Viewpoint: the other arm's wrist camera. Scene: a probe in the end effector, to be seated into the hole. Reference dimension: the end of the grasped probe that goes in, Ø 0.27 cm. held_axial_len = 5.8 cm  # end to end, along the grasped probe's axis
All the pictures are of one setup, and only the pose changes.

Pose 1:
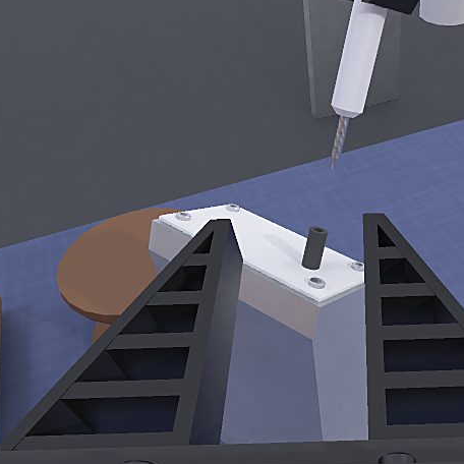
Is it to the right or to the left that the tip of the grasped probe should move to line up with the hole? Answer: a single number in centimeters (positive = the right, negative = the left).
0.00

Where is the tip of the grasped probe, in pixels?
(332, 168)

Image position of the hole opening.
(318, 230)

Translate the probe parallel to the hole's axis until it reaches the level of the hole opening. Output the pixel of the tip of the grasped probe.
(318, 230)

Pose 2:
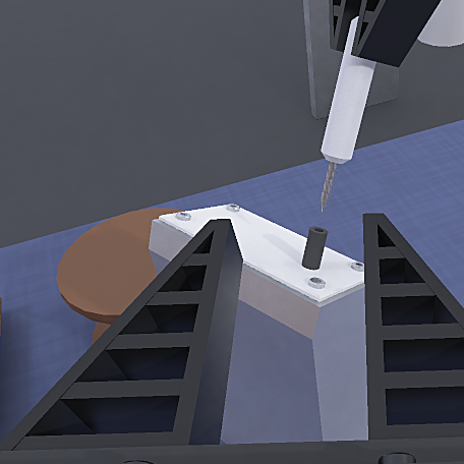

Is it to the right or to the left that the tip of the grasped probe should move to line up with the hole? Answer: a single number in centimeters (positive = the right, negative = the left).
0.03

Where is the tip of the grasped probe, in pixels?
(322, 211)

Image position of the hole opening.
(318, 230)

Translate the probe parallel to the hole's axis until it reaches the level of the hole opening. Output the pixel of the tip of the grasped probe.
(317, 230)

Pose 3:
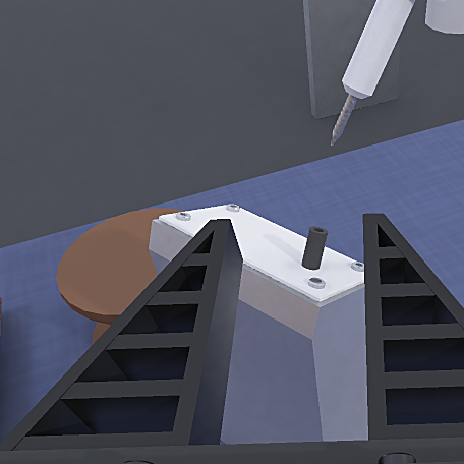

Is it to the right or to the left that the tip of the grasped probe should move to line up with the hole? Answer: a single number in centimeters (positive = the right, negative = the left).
0.20

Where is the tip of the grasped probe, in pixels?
(331, 145)

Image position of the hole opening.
(318, 230)

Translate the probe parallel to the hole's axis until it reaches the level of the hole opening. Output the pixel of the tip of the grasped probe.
(312, 229)

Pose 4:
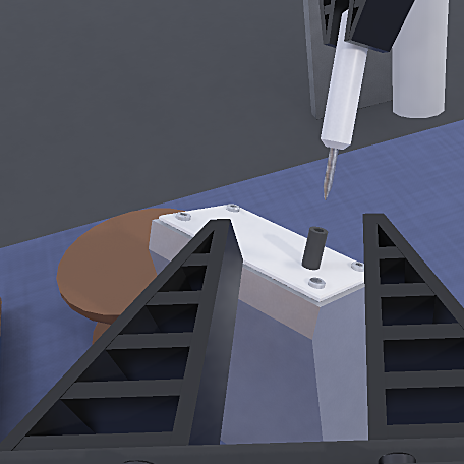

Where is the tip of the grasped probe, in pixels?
(325, 200)

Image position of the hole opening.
(318, 230)

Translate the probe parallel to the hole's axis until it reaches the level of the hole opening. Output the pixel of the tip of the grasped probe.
(319, 226)
